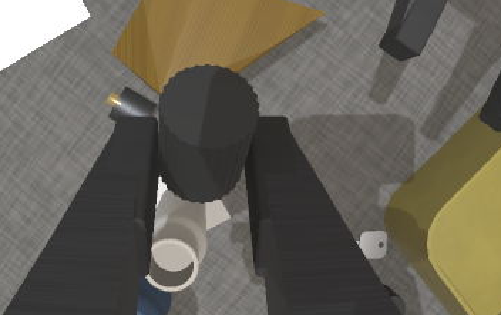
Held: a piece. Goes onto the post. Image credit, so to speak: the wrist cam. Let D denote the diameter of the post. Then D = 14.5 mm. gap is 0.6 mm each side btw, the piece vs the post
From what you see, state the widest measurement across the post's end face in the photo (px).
57
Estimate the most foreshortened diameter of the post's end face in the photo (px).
53
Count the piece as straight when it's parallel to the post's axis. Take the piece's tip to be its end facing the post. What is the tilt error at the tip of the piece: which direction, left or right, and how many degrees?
Left, 4°
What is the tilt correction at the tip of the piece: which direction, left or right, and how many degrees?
Right, 4°
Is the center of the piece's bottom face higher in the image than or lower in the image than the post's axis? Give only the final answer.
higher
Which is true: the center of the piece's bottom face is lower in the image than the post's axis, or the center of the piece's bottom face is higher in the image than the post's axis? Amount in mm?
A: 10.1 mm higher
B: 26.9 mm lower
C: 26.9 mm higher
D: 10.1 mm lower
C
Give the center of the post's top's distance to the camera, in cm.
14.2 cm
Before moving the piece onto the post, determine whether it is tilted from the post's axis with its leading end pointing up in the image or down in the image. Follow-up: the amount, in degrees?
33 degrees down
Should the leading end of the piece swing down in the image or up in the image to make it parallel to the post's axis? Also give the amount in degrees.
33 degrees up
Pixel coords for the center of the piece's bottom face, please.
(199, 164)
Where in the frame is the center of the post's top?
(170, 265)
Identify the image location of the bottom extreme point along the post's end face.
(170, 292)
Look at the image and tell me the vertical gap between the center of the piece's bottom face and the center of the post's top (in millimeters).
7.1
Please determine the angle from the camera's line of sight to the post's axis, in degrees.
17
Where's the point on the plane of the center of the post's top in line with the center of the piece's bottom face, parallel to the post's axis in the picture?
(200, 162)
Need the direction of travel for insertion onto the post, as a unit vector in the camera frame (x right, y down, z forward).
[0.00, 0.05, 1.00]
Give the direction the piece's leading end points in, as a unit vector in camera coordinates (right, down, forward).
[-0.08, 0.58, 0.81]
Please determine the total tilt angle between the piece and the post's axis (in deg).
33
